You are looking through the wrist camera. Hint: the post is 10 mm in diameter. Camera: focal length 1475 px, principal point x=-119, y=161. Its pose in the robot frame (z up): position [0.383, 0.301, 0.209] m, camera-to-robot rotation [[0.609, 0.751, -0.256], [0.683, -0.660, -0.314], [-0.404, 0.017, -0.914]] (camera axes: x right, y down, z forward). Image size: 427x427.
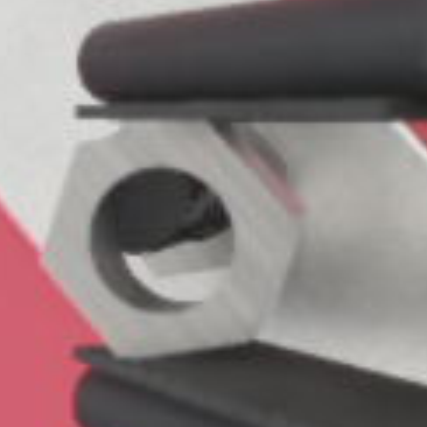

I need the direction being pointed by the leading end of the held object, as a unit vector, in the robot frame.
[0.00, 0.00, -1.00]

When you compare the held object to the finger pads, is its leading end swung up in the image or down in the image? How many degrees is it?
0°

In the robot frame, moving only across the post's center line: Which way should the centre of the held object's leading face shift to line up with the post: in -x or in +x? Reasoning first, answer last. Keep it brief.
Move right ≈ -4.9 mm, along [0.67, 0.75, 0.00]
Move down in the image ≈ -2.8 mm, along [0.75, -0.67, 0.00]
x: -4.9 × 0.67 + -2.8 × 0.75 = -5.4 mm
Final answer: -x

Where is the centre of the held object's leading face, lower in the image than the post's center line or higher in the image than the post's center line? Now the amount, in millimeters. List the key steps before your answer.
Leading end at x=186, y=233, post at x=128, y=194
Gap along the axis ≈ 1.7 mm
Pushed straight on, it lands at x=190, y=231
Its miss has a component of 36.2 px down in the image
Scale that way ≈ 12.79 px/mm
Offset = 36.2 / 12.79 = 2.8 mm
Final answer: Lower, 2.8 mm

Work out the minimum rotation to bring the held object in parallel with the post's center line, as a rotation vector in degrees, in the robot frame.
[0, 0, 0]

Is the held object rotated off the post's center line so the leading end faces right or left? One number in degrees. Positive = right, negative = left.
0
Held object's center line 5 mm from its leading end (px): x=171, y=237
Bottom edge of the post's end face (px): x=128, y=254
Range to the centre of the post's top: 11.8 cm
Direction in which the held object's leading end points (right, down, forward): [0.40, -0.02, 0.91]
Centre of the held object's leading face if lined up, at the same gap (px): x=123, y=194
